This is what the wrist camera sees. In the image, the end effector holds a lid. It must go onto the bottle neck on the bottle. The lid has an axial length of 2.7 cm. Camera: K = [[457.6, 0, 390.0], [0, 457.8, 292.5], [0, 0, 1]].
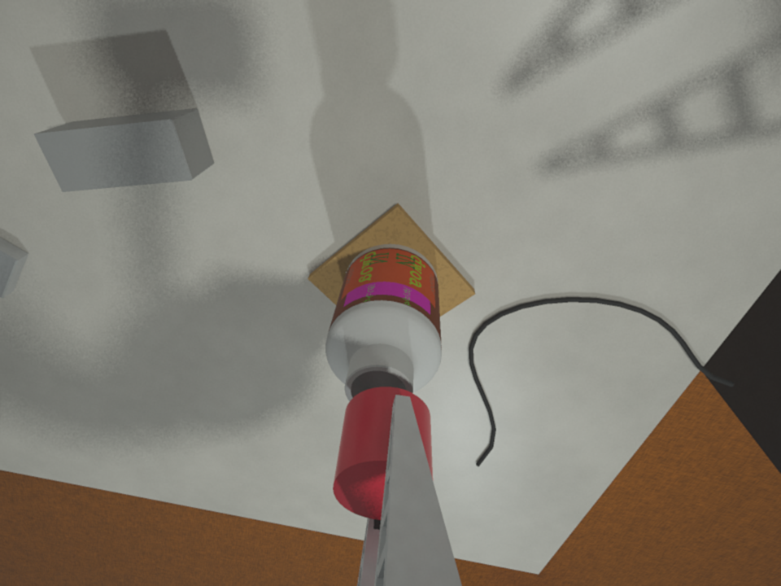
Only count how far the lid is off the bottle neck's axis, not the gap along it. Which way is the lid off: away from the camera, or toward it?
away
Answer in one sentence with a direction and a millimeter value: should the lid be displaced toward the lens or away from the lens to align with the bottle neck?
It should be displaced 2.1 mm toward the lens.
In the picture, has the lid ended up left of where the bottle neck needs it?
No
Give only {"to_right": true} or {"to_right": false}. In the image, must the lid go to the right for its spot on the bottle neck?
{"to_right": false}
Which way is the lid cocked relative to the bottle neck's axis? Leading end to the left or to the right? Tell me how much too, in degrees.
left, 1.3 deg
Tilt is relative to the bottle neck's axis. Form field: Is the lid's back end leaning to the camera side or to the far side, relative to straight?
The back end leans 1.9° to the far side.
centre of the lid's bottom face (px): (387, 417)
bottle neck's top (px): (378, 392)
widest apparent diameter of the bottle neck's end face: 66 px
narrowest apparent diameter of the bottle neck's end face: 48 px
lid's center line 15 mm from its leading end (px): (385, 455)
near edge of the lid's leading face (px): (391, 386)
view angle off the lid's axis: 49.0 deg
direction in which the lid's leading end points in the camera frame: [0.04, -0.55, 0.83]
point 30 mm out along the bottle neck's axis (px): (369, 465)
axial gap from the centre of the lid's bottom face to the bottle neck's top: 8.9 mm
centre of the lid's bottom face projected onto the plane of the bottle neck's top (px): (389, 397)
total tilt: 2.3 deg
